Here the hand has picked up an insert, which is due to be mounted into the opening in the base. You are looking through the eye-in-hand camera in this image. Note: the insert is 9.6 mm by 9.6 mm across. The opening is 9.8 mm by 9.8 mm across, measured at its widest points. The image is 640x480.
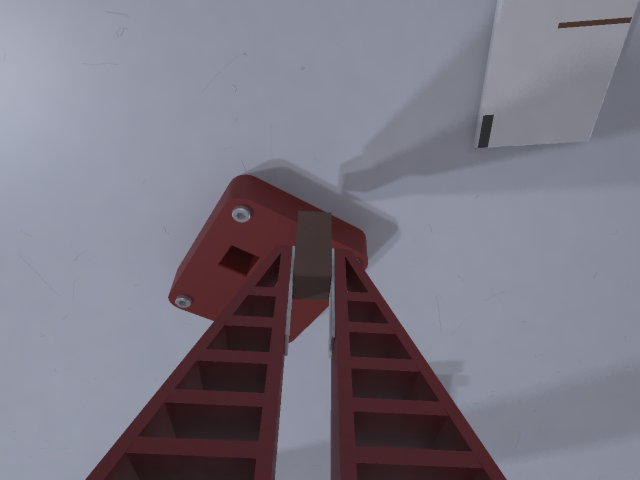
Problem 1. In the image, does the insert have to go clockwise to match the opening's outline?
Yes.

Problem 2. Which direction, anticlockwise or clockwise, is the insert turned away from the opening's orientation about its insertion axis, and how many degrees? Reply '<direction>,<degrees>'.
anticlockwise,28

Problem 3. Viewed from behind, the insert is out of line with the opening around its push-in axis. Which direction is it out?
Counterclockwise

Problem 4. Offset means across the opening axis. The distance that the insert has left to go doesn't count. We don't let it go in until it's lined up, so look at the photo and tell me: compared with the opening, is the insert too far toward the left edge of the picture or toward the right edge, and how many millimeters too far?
Toward the right edge, 21.1 mm

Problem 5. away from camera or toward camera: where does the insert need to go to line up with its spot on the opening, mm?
away from camera, 21.5 mm

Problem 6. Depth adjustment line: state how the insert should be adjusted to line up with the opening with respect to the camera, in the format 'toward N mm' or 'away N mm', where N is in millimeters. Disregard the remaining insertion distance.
away 21.5 mm
